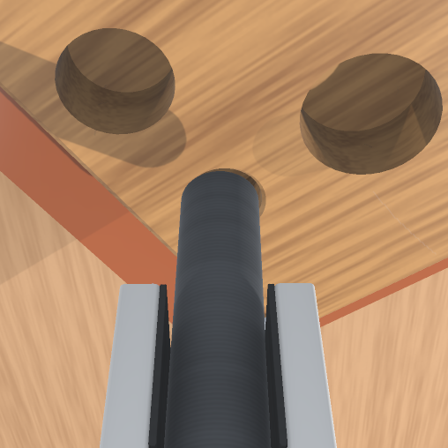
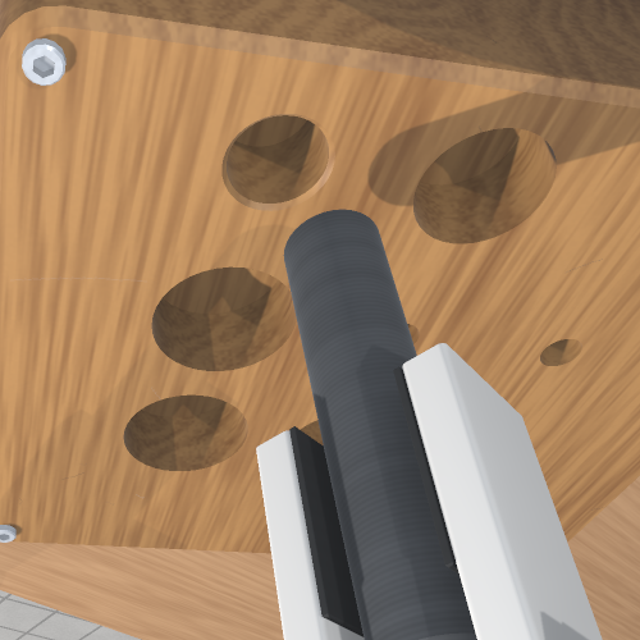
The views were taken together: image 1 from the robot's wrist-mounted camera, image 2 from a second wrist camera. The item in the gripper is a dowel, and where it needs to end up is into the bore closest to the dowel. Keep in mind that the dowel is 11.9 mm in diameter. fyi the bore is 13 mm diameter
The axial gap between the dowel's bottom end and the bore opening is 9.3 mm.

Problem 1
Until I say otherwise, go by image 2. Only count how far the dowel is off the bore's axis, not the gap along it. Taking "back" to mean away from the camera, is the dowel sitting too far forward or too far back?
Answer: too far back

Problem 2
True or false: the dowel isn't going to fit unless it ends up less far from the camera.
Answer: True
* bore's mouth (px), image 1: (224, 201)
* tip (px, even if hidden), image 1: (219, 199)
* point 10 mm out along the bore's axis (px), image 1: (224, 240)
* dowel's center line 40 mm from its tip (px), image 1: (217, 413)
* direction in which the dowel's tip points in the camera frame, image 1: [0.02, -0.66, 0.75]
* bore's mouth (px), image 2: (278, 164)
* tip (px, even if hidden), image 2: (330, 244)
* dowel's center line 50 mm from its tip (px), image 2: (422, 600)
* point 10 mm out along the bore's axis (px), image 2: (289, 217)
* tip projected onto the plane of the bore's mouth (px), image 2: (318, 196)
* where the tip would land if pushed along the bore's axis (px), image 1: (219, 164)

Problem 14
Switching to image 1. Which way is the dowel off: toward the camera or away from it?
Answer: Toward the camera, 8 mm.
